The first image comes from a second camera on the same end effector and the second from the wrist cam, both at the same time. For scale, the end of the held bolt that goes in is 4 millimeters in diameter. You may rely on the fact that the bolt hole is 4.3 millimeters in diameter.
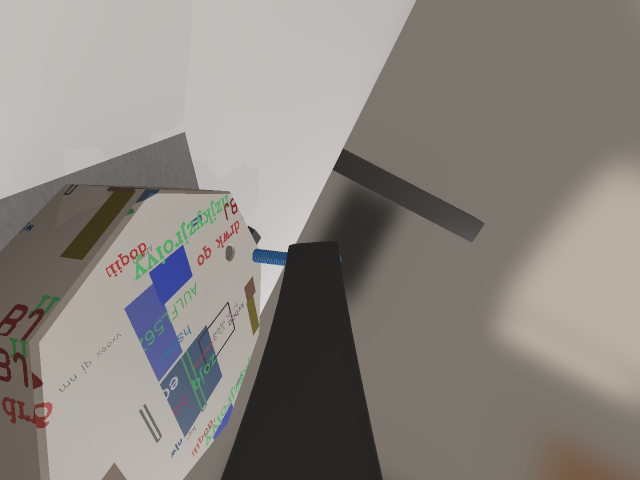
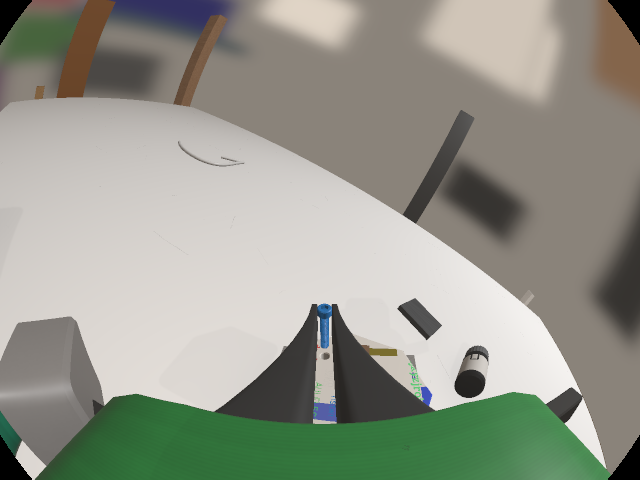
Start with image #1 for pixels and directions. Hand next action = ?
It's lined up and straight, so slide it straight in.
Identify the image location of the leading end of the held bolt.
(255, 255)
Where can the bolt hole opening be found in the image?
(230, 252)
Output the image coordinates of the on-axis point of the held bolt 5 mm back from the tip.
(271, 257)
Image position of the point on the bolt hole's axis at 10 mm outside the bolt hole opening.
(262, 256)
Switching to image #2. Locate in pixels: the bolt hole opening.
(324, 355)
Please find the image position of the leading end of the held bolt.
(324, 345)
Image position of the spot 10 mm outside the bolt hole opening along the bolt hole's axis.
(324, 342)
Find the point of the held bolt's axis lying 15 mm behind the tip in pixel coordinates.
(324, 323)
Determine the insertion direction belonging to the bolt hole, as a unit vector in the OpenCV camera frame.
[0.01, 0.92, 0.39]
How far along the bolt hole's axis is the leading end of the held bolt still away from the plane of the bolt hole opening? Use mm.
7.9 mm
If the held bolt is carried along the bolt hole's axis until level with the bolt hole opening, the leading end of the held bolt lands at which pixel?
(324, 355)
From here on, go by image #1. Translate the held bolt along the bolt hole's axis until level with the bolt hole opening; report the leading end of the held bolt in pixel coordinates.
(230, 252)
